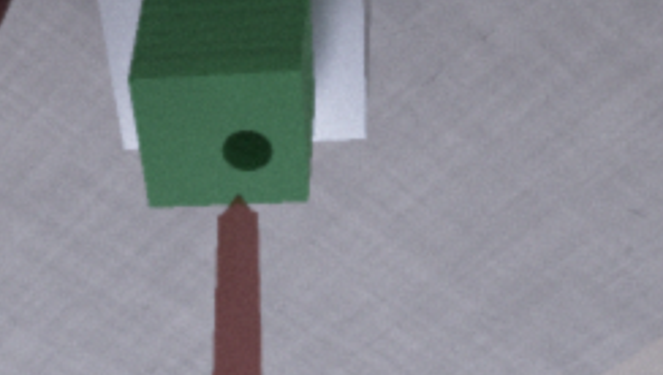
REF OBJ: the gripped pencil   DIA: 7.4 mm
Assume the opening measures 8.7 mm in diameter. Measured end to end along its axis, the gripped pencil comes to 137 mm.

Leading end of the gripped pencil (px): (238, 196)
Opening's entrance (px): (247, 151)
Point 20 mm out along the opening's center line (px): (238, 230)
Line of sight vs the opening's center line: 39°
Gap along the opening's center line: 11.6 mm
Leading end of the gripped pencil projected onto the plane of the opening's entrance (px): (243, 151)
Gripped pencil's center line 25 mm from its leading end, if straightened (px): (227, 301)
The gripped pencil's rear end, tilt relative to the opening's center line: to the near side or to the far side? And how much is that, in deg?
20° to the near side
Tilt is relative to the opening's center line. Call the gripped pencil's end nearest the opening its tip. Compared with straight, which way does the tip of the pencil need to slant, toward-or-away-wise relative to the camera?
Toward the camera
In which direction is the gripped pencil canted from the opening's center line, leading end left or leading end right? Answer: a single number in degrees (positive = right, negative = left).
-2
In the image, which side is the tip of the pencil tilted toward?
Left
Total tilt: 20°
